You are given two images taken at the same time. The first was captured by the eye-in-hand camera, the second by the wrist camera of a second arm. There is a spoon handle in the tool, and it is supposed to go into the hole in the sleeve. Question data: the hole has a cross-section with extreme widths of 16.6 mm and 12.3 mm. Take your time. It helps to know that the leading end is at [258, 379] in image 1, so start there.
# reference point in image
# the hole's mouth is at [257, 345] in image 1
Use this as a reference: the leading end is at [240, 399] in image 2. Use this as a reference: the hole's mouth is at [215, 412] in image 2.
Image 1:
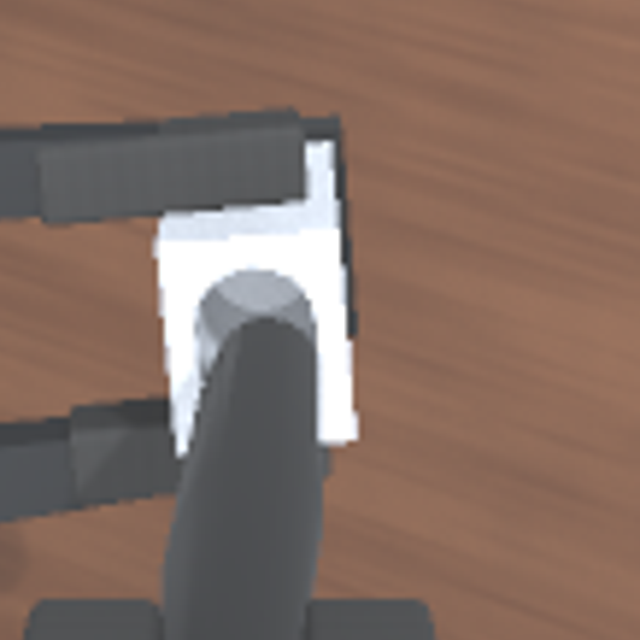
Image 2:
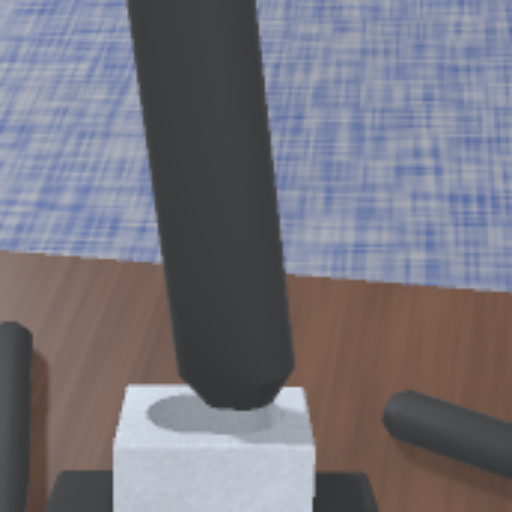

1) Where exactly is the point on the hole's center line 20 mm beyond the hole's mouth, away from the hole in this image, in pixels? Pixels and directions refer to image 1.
[255, 419]
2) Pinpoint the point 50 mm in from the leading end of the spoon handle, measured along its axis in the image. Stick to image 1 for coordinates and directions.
[245, 522]
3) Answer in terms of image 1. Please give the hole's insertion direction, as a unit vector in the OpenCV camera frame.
[-0.05, -0.24, 0.97]
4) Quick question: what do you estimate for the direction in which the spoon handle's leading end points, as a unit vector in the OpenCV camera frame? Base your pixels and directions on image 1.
[-0.04, -0.11, 0.99]
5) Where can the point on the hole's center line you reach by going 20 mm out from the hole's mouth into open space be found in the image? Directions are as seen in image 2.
[218, 252]
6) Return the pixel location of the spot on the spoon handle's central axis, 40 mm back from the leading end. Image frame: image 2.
[199, 64]
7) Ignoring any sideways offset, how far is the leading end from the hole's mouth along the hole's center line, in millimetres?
1.8 mm
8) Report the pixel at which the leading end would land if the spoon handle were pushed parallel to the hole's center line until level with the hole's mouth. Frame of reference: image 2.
[239, 413]
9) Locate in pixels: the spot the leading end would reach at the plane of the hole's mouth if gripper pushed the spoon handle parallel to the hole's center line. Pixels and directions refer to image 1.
[259, 372]
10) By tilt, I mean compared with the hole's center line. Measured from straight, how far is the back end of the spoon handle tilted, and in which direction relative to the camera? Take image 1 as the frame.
8°, toward the camera
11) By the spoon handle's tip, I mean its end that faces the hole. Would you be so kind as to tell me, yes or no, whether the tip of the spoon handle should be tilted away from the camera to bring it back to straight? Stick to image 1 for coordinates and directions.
No
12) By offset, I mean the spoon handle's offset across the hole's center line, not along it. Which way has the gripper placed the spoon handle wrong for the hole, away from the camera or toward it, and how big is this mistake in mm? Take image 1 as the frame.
Away from the camera, 2.9 mm.
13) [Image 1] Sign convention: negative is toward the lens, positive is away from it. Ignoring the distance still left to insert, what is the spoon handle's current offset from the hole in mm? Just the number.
2.9
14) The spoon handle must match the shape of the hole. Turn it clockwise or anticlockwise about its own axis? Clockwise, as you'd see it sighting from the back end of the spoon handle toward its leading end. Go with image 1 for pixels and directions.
anticlockwise
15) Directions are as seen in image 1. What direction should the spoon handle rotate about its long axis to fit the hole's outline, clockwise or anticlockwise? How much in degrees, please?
anticlockwise, 29 degrees
